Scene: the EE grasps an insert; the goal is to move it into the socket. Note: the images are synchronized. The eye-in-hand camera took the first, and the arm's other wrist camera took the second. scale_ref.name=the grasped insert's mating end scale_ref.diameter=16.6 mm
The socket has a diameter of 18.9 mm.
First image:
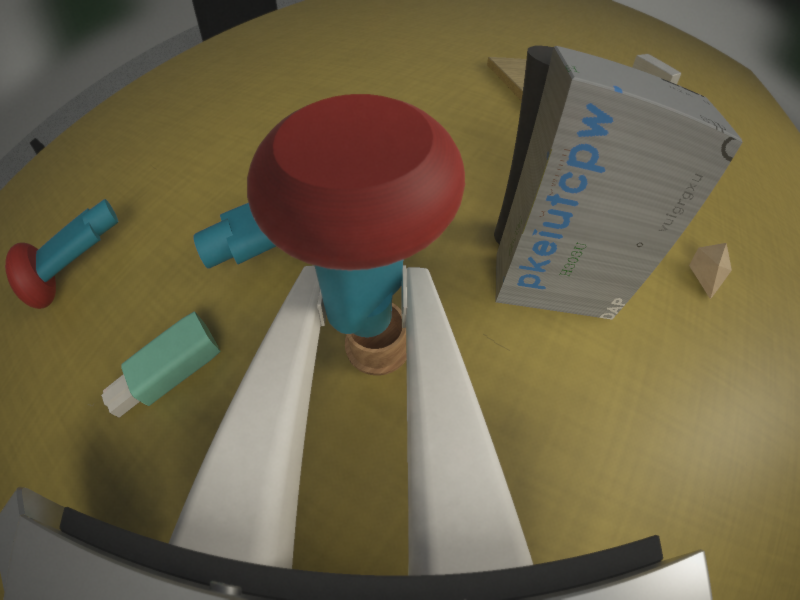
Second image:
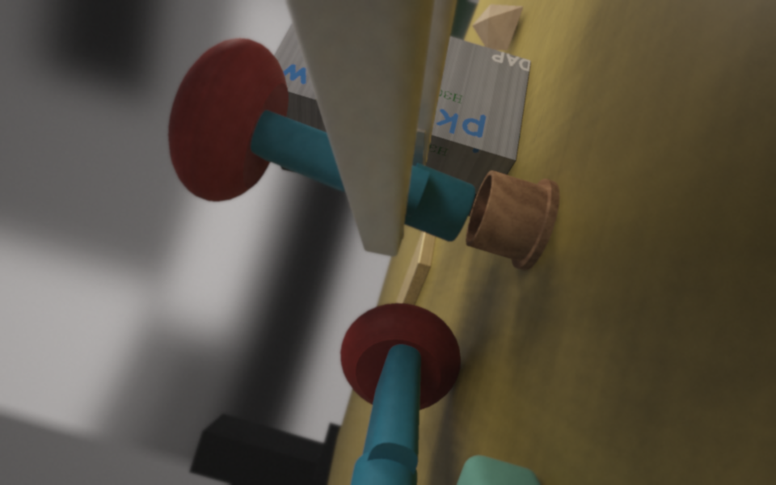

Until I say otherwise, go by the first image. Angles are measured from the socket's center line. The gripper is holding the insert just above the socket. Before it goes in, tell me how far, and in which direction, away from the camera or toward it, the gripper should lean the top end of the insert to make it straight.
5 degrees, away from the camera
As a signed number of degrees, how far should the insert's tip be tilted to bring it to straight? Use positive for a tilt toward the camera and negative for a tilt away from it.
+5°
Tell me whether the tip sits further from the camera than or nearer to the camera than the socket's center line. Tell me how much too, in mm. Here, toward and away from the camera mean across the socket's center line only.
further, 1.6 mm
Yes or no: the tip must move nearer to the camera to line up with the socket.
yes
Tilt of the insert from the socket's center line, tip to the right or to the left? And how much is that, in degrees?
left, 1°
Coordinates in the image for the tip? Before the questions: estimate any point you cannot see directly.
[367, 315]
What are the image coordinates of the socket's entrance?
[375, 324]
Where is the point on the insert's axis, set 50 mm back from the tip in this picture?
[358, 221]
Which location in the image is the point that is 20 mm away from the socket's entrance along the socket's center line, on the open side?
[372, 292]
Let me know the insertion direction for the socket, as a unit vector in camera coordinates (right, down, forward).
[0.00, 0.53, 0.85]
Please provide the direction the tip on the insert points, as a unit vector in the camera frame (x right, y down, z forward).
[-0.03, 0.46, 0.89]
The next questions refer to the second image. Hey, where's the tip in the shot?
[462, 214]
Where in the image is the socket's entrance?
[479, 208]
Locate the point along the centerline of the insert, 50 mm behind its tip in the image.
[287, 145]
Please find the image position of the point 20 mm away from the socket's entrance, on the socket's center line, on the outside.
[408, 187]
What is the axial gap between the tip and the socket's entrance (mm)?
3.9 mm
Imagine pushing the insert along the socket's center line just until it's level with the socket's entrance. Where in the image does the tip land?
[476, 218]
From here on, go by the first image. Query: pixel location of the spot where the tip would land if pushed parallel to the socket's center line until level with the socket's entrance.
[368, 321]
